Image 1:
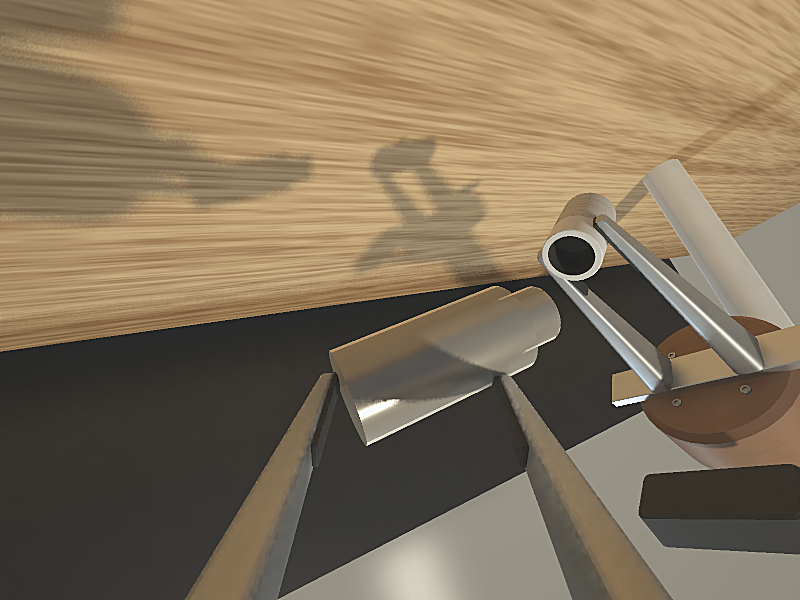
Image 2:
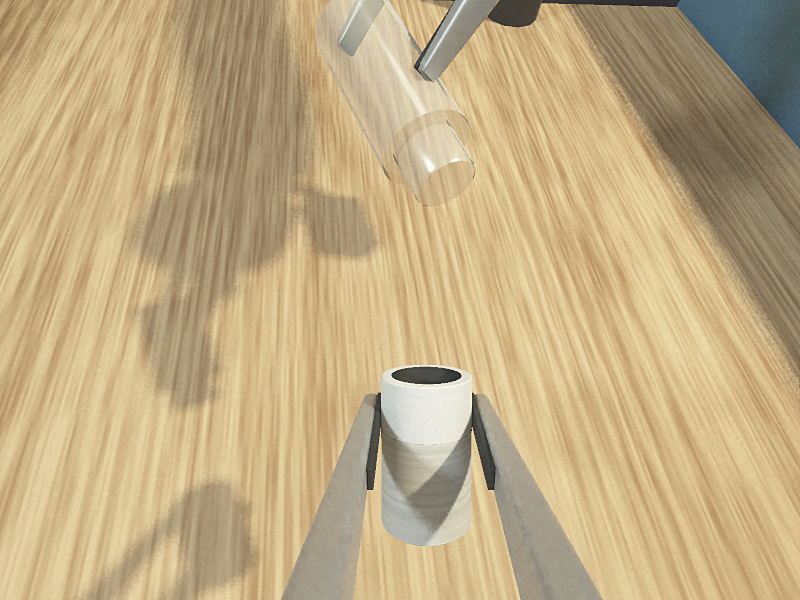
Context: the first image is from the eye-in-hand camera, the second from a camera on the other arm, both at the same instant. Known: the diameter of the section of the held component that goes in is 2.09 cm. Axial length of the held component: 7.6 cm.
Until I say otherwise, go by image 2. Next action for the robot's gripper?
Tilt the held component's rear end 25.9 degrees right and 23.5 degrees closer to the camera, pivoting on its tip. Move the held component 6.0 mm left and 6.9 mm closer to the camera. Then slide it straight in.
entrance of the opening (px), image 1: [570, 256]
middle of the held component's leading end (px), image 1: [540, 312]
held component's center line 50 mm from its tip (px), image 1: [420, 365]
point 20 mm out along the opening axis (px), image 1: [561, 278]
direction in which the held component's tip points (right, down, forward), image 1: [0.89, -0.34, 0.31]
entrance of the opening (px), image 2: [426, 374]
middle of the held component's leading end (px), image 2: [446, 184]
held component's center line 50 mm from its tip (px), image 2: [383, 77]
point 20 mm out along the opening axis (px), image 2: [426, 309]
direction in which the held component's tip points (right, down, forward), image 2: [0.41, 0.85, -0.33]
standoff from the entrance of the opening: 58.1 mm
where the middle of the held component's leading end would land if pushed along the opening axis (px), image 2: [445, 369]
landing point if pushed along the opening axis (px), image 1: [574, 239]
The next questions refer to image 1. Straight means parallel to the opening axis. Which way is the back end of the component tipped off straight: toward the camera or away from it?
The back end is tipped away from the camera.
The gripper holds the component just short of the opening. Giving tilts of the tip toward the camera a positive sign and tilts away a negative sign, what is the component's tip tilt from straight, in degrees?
+8.6°
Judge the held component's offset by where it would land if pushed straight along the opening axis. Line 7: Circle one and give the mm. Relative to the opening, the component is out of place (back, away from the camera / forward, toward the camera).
Forward, toward the camera, 9.0 mm
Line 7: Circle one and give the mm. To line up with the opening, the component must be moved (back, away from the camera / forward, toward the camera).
Back, away from the camera, 9.0 mm
